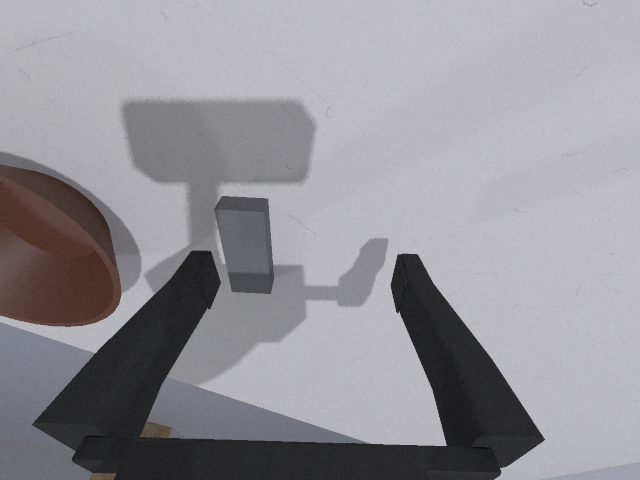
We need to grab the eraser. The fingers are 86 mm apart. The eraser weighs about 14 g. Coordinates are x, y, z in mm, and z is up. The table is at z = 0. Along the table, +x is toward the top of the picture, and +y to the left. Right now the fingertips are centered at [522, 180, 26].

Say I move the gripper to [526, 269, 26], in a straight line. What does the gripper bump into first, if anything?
The bowl

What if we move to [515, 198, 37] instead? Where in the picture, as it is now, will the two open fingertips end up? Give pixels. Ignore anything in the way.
[174, 293] and [356, 297]
